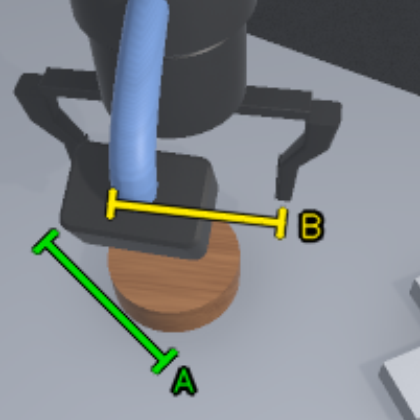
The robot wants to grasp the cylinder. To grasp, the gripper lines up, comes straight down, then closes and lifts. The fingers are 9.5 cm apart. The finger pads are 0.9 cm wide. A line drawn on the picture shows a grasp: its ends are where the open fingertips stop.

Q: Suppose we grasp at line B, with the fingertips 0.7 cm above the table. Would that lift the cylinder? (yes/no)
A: no
